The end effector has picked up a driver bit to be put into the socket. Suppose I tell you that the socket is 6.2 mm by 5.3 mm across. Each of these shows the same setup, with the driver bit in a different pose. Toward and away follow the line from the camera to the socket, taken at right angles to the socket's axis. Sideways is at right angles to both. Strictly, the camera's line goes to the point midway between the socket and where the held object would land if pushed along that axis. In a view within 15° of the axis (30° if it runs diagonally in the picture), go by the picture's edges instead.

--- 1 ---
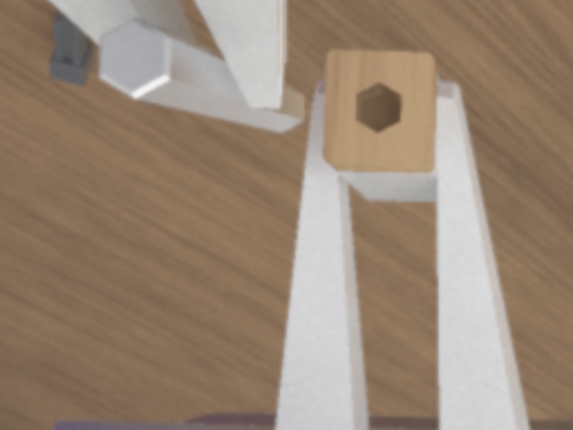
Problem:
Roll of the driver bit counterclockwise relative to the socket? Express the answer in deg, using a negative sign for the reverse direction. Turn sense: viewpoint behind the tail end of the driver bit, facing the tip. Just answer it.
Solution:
0
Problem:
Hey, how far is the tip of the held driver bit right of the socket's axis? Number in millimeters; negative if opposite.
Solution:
-9.2
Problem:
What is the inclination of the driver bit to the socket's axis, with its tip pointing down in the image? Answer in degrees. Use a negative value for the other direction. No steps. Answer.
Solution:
-7
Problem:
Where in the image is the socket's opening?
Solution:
[378, 107]
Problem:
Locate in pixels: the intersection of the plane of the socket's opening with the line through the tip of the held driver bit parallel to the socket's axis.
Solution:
[299, 124]

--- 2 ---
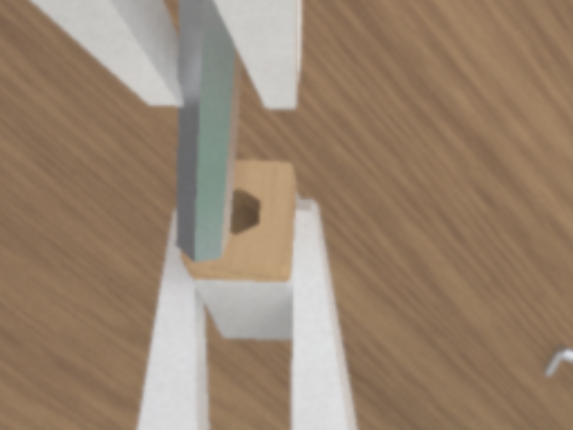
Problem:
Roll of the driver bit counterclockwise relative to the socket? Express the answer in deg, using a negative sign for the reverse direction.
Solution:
-13
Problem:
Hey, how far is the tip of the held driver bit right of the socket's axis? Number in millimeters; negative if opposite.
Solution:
-4.8
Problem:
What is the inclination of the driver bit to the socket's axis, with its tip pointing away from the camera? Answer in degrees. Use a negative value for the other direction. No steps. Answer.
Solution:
-12
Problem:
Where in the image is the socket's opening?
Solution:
[237, 211]
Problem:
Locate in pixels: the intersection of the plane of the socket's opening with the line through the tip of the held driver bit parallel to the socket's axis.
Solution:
[224, 291]

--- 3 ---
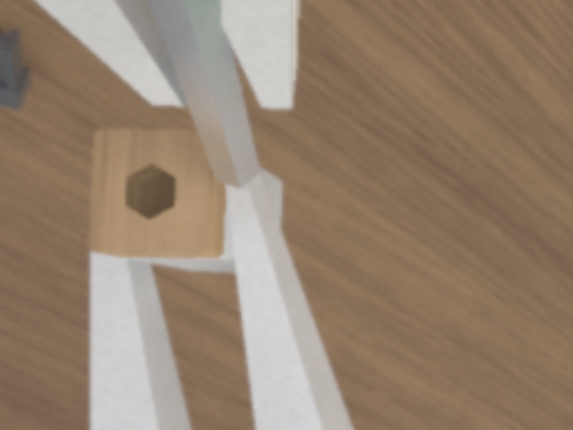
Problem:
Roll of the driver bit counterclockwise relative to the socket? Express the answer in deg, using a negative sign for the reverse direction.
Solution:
15
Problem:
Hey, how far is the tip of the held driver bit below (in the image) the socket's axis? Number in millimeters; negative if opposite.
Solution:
-6.4
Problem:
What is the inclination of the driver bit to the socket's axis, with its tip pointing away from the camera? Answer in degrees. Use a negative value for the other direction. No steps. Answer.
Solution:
4
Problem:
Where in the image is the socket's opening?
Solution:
[150, 191]
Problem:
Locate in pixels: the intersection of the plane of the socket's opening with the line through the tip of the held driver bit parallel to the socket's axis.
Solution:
[237, 166]

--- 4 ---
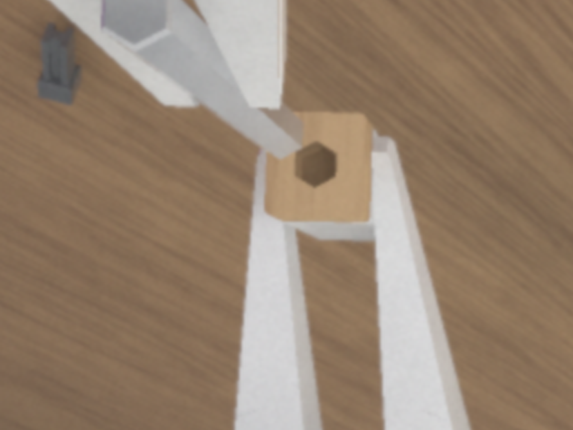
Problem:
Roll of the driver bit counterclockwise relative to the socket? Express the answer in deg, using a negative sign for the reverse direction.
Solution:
0
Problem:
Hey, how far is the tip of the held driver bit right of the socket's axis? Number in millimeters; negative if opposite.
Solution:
0.0
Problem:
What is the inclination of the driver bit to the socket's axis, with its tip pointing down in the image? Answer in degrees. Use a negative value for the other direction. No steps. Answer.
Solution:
0
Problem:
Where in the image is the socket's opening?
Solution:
[315, 164]
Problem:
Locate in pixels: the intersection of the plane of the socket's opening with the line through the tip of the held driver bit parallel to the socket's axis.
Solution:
[315, 164]

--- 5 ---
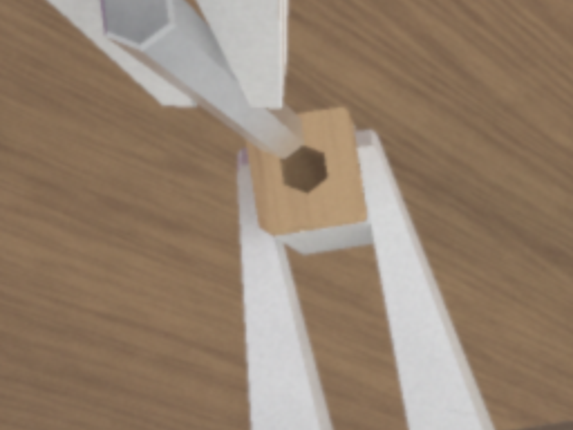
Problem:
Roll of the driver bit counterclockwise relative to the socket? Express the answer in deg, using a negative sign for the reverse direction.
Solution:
-1
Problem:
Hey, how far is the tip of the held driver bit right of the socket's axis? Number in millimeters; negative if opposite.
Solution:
-0.8
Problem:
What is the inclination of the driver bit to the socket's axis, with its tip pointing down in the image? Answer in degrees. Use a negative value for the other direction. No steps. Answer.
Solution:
0
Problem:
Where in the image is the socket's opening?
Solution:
[304, 168]
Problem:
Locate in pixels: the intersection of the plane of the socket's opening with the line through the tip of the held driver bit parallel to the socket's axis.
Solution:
[297, 155]

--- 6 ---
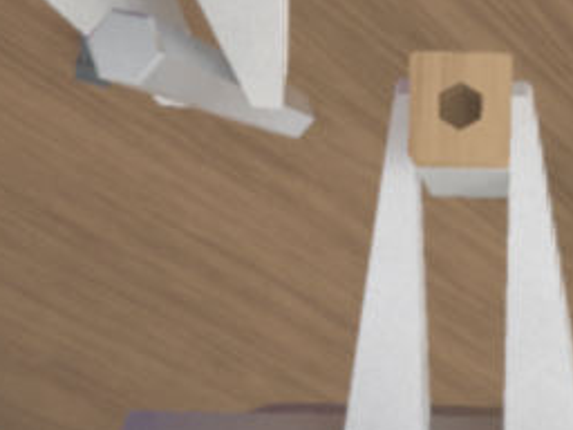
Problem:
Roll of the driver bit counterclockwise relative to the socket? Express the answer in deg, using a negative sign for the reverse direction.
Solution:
20
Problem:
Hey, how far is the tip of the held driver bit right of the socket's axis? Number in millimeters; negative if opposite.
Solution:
-17.7
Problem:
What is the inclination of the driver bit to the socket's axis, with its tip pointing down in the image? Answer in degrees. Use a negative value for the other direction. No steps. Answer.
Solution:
-5
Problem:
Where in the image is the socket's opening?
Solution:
[460, 106]
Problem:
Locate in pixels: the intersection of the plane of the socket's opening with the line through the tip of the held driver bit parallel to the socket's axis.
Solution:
[315, 138]

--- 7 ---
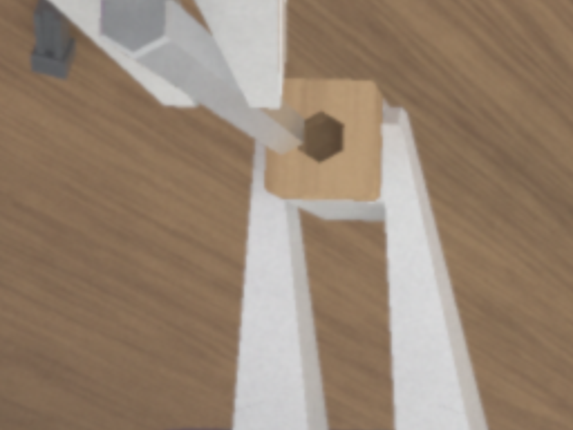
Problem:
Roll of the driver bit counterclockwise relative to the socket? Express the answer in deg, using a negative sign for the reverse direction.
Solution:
0
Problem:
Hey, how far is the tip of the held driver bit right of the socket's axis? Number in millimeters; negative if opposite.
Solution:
-2.7
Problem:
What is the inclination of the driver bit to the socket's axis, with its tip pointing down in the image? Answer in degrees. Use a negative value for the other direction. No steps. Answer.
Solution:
0
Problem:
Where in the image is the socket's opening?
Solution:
[320, 136]
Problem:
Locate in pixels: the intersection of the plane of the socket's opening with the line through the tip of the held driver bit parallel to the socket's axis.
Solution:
[296, 141]

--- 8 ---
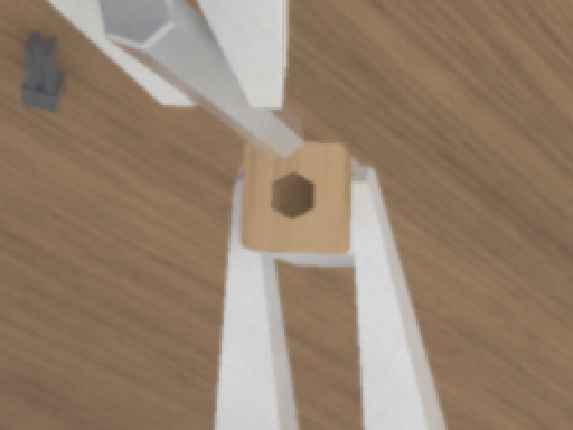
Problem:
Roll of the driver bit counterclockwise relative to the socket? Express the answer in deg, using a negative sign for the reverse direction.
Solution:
12
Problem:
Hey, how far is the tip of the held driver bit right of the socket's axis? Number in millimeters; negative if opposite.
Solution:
2.1
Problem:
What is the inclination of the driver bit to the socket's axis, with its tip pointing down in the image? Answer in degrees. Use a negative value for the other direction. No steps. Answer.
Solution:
0
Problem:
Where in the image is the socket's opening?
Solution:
[293, 195]
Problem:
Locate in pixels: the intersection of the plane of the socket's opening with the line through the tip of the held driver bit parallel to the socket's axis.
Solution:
[310, 160]
